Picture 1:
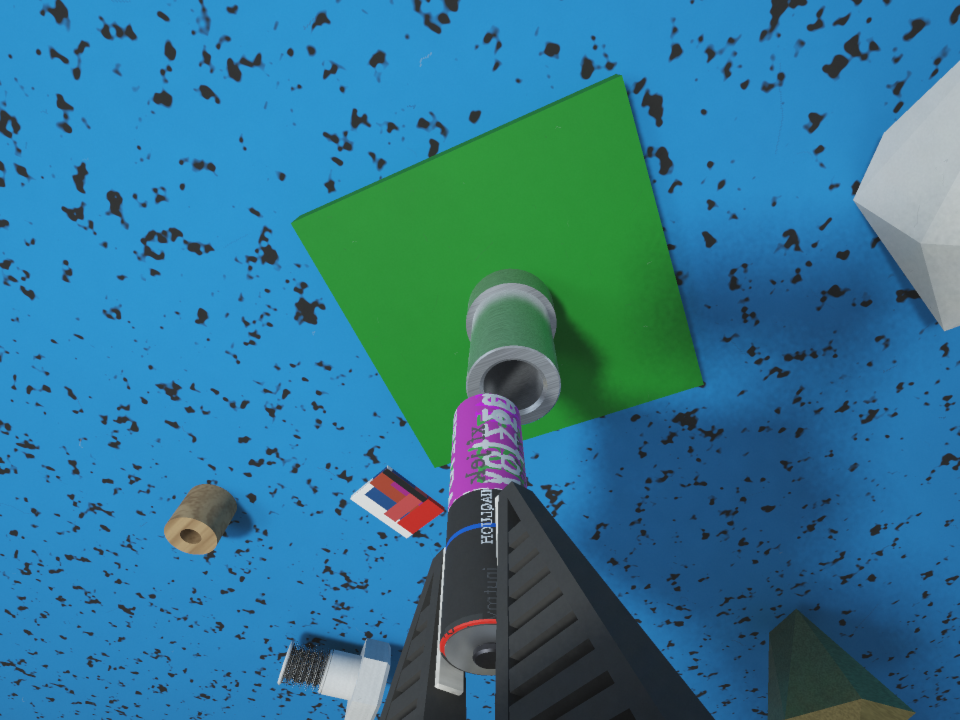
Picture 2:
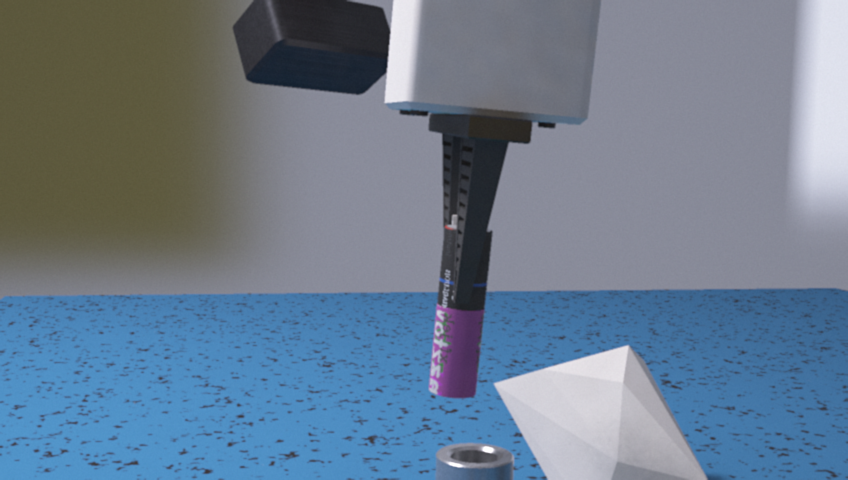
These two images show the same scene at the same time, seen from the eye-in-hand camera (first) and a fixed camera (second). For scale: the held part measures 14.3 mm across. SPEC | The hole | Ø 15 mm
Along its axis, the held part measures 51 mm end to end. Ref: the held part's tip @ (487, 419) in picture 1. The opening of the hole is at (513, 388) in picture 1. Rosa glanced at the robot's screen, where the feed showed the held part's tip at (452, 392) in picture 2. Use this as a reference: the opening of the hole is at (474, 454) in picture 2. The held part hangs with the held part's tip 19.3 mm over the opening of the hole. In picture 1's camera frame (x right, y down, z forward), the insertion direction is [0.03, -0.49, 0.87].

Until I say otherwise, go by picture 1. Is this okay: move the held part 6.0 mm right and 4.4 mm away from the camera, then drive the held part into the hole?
Not yet. Swing the held part's back end 4 degrees towards the camera, pivoting on its tip. Then make that move, and slide it straight in.
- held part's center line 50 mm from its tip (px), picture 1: (490, 651)
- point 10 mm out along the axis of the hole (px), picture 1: (514, 411)
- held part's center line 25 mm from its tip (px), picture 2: (460, 310)
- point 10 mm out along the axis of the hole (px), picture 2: (475, 422)
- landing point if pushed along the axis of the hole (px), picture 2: (450, 454)
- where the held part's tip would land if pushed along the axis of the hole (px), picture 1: (488, 373)
